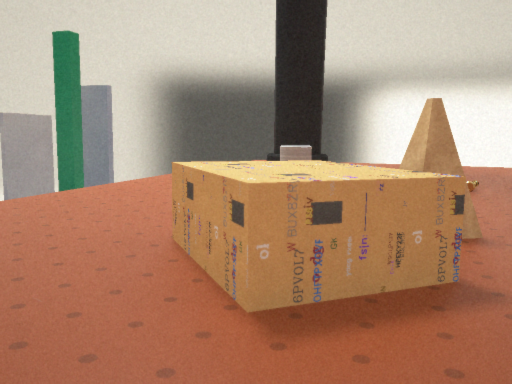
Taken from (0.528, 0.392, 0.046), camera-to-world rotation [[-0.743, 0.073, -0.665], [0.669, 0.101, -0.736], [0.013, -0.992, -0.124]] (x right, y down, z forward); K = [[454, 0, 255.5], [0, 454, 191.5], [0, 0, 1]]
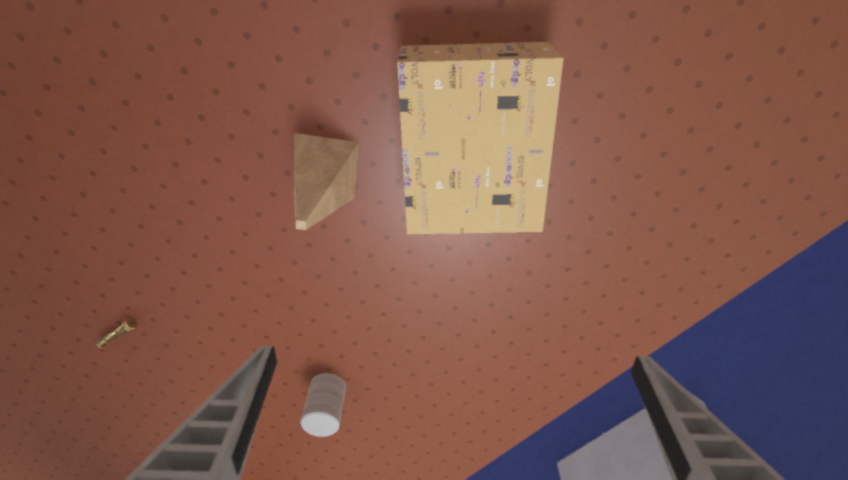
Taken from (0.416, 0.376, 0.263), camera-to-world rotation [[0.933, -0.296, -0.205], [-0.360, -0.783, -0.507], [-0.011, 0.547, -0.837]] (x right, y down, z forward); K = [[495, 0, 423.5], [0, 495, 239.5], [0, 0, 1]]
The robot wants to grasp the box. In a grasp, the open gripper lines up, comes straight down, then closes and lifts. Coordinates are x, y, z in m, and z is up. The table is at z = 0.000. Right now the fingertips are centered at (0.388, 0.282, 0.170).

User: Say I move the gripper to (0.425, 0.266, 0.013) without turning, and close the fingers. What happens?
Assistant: A finger hits the box on the way in.
